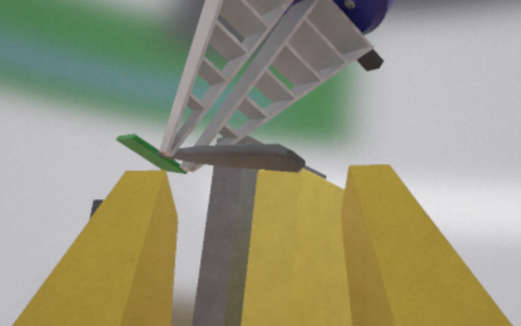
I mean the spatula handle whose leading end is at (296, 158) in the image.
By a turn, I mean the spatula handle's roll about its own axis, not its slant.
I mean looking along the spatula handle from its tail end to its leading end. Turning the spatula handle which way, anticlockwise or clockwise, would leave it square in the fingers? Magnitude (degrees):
anticlockwise, 4 deg
